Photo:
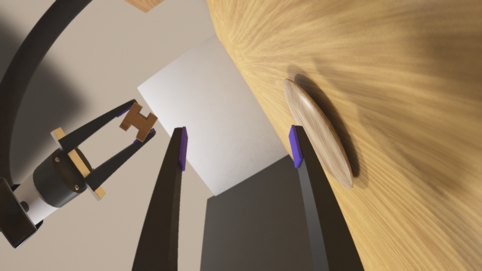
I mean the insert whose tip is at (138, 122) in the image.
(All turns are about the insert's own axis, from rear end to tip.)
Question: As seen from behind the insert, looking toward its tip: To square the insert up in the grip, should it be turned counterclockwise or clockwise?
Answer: counterclockwise
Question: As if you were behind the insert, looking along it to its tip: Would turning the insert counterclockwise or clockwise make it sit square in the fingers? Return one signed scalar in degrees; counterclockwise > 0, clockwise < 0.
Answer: 24
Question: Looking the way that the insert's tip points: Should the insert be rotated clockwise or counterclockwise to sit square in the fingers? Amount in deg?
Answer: counterclockwise, 24°
